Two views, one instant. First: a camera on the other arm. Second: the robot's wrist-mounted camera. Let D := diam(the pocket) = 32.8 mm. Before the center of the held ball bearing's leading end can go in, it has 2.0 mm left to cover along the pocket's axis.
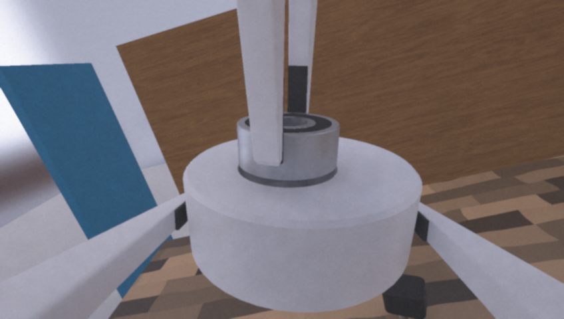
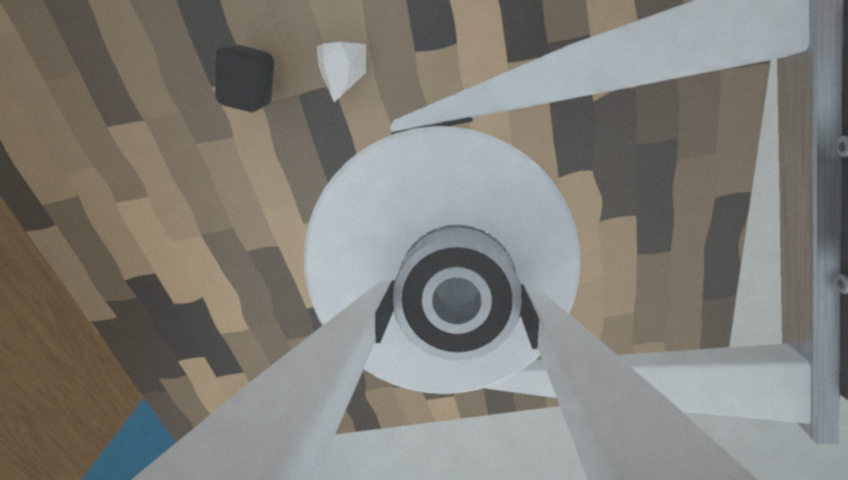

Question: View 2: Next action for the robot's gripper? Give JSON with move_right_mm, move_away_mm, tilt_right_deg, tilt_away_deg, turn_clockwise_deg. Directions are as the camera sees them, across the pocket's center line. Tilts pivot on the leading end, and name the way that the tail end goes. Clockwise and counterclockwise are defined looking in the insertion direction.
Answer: {"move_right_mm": 0.0, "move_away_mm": 0.0, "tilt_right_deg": 0, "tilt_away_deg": 0, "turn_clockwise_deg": 0}
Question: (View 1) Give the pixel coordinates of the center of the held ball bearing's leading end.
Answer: (287, 160)
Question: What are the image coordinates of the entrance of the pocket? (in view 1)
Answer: (287, 166)
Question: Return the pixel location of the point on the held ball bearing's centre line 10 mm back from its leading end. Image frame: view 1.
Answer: (288, 131)
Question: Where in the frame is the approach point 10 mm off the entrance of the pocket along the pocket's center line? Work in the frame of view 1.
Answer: (288, 137)
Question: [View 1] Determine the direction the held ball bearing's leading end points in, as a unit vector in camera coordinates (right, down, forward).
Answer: [-0.02, 0.94, 0.35]
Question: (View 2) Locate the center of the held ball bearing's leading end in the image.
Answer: (457, 284)
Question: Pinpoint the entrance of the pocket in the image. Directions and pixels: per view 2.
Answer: (457, 282)
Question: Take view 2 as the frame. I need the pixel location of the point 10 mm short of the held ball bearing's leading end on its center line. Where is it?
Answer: (456, 296)
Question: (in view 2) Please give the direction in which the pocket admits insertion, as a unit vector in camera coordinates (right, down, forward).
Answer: [0.06, -0.21, 0.98]
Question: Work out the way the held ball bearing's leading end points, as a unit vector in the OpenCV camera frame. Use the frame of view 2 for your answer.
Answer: [0.06, -0.21, 0.98]
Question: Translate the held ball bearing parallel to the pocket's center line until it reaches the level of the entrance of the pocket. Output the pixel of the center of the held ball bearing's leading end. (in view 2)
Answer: (457, 282)
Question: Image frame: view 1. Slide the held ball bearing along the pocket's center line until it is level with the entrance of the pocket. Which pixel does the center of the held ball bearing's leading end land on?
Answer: (287, 166)
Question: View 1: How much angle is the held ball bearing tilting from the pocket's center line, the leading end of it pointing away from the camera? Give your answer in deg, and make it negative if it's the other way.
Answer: 0.0
